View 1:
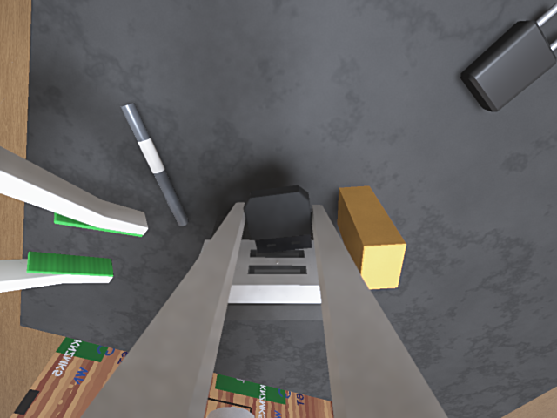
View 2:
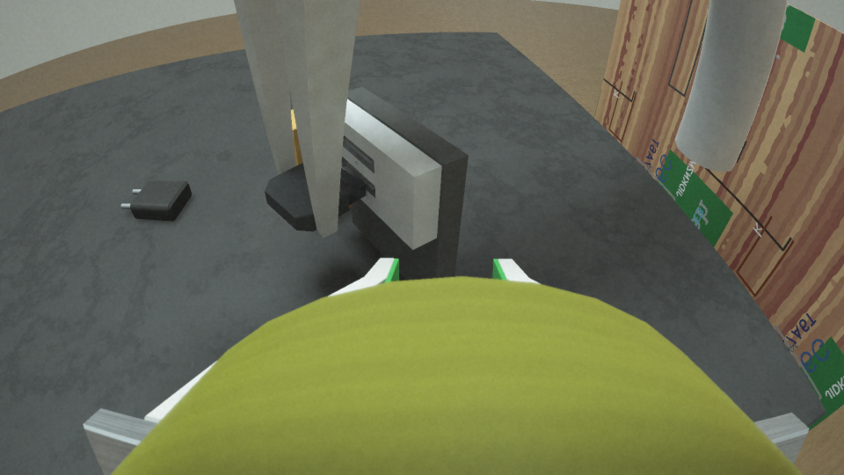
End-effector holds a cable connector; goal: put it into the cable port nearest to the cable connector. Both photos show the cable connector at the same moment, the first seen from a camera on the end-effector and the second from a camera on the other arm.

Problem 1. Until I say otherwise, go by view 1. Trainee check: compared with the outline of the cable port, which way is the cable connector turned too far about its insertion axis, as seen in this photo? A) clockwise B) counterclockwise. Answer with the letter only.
A
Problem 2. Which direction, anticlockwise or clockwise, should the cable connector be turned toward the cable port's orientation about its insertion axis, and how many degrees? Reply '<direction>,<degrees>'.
anticlockwise,2.4
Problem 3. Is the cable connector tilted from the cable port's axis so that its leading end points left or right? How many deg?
Right, 9.8°
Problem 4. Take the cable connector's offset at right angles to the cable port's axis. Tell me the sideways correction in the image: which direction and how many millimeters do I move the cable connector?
Left, 4.8 mm
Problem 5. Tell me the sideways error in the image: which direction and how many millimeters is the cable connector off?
Right, 4.8 mm
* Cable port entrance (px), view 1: [277, 253]
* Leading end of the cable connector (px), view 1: [284, 247]
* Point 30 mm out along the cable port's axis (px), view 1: [277, 213]
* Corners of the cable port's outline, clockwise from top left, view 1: [250, 249], [303, 249], [304, 257], [249, 257]
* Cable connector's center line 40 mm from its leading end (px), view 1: [274, 192]
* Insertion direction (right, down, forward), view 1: [-0.02, 0.86, 0.52]
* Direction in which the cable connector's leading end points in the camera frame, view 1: [0.16, 0.84, 0.51]
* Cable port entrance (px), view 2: [357, 176]
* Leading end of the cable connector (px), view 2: [344, 175]
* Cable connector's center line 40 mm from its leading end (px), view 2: [280, 209]
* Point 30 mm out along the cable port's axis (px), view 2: [305, 196]
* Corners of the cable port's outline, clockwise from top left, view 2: [341, 155], [375, 186], [375, 198], [342, 167]
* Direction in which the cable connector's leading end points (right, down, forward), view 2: [0.69, -0.48, 0.55]
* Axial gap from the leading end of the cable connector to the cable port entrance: 4.9 mm
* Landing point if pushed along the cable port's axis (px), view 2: [353, 172]
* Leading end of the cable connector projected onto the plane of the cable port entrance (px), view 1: [284, 253]
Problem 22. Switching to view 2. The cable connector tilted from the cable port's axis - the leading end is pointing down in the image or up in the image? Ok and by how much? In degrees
Up, 5.9°
